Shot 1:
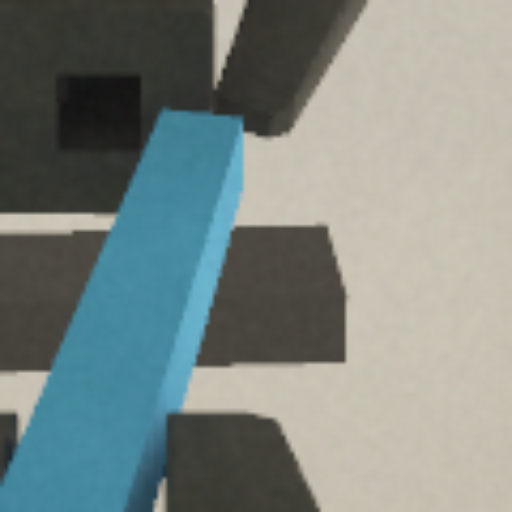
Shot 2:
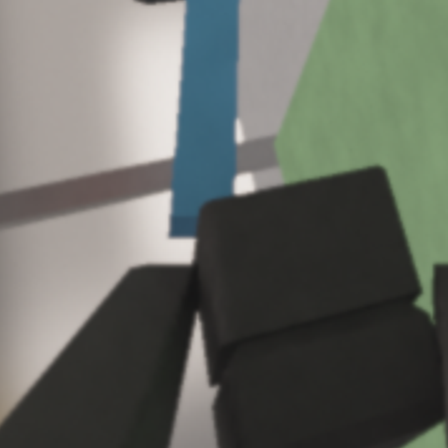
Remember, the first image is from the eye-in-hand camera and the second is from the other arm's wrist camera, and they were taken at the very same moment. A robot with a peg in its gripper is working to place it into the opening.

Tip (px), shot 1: (202, 150)
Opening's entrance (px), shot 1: (98, 113)
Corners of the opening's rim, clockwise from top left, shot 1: (56, 75), (140, 75), (140, 151), (57, 151)
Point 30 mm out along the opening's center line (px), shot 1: (76, 328)
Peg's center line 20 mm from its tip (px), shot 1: (154, 287)
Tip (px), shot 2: (200, 227)
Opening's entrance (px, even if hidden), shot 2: (284, 215)
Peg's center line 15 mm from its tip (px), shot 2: (206, 106)
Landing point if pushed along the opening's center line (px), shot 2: (202, 241)
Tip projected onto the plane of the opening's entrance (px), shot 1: (202, 142)

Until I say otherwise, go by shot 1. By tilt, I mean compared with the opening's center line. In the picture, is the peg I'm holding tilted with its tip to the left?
No

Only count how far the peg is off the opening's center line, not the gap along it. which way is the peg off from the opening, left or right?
right

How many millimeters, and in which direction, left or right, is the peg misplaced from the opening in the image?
9.2 mm, right

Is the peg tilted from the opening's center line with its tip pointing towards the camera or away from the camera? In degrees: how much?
Towards, 1°

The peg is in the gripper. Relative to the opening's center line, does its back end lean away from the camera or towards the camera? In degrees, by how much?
Away, 1°

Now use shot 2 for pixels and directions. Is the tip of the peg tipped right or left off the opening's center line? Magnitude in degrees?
Left, 11°

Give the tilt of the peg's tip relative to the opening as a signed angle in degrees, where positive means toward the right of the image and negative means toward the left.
-11°
